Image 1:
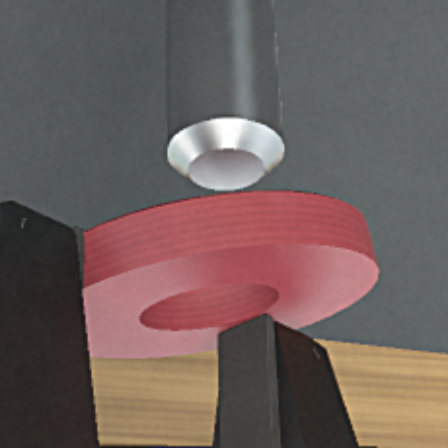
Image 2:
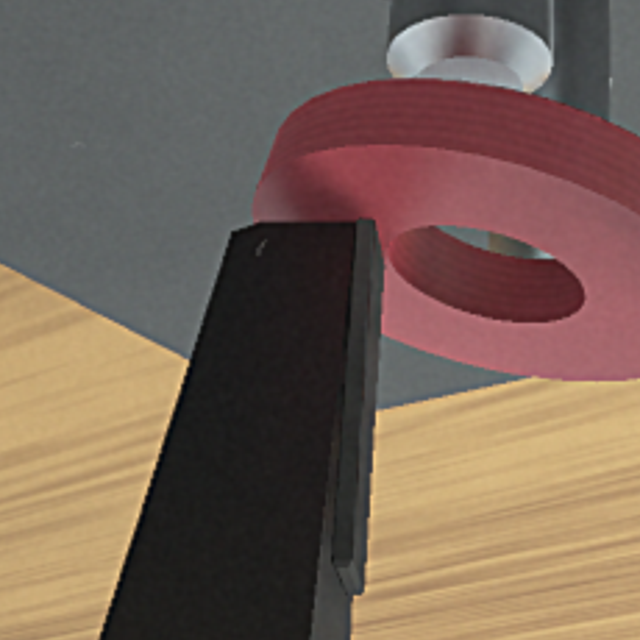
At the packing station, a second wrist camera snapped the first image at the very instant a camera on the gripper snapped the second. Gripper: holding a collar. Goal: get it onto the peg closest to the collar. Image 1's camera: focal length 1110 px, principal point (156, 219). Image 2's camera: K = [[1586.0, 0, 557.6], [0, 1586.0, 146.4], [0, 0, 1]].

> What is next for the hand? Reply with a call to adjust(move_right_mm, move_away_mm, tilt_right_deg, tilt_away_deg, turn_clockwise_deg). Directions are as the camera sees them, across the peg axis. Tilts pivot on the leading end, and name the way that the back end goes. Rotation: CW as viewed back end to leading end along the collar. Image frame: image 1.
adjust(2.4, 1.0, -9, -10, 0)
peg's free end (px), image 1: (226, 169)
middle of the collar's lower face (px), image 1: (200, 258)
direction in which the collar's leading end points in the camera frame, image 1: [-0.16, -0.92, 0.36]
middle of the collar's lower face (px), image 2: (504, 210)
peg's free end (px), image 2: (468, 87)
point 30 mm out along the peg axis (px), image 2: (452, 576)
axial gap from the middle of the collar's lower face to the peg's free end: 9.2 mm
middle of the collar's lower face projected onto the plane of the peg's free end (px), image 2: (507, 77)
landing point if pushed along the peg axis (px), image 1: (198, 164)

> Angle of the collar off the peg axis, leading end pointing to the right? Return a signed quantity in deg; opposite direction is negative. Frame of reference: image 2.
13

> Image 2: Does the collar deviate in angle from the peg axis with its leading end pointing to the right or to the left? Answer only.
right
